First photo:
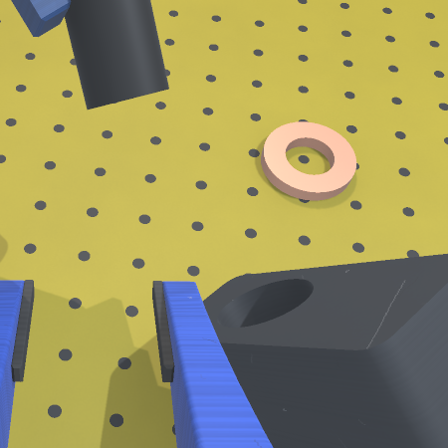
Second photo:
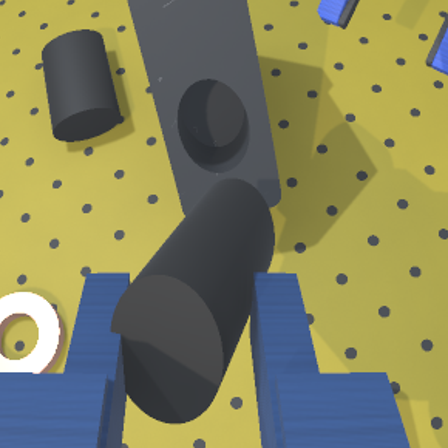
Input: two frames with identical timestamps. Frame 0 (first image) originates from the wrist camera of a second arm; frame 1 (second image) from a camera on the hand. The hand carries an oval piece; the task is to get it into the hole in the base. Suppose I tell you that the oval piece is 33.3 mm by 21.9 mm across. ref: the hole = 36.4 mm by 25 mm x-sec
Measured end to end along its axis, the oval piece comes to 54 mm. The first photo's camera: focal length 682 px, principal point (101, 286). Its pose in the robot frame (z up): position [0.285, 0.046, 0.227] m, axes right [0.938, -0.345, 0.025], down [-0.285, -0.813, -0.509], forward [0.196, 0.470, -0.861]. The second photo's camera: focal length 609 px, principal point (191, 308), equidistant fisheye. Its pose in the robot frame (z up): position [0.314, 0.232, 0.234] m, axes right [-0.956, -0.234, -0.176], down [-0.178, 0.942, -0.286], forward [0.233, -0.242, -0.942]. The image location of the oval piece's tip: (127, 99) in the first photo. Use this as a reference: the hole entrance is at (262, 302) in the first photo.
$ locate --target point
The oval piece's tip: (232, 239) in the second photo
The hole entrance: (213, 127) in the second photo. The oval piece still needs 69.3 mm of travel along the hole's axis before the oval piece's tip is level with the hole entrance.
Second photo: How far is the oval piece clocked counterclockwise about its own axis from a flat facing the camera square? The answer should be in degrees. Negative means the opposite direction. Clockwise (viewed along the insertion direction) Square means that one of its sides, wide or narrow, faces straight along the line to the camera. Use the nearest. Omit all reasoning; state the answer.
24.5
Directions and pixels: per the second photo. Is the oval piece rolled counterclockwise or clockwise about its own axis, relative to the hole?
Clockwise
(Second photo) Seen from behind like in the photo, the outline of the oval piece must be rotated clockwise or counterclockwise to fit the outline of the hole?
counterclockwise
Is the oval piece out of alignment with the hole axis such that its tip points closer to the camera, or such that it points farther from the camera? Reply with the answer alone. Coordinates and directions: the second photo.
Farther
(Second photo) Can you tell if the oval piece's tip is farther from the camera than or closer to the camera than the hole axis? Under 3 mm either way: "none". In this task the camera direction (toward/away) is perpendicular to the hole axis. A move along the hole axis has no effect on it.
Farther
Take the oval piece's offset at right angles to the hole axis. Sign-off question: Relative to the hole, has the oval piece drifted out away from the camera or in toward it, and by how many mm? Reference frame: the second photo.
Out away from the camera, 4.6 mm
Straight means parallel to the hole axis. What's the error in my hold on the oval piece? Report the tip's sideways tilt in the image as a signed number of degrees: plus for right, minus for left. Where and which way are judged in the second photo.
15.7°
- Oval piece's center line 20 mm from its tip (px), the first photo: (110, 25)
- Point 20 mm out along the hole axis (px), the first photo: (228, 244)
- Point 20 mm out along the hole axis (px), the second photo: (215, 149)
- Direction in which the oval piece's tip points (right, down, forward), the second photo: [0.29, -0.49, 0.82]
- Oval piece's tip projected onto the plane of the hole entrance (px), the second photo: (221, 138)
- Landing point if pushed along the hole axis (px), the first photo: (248, 306)
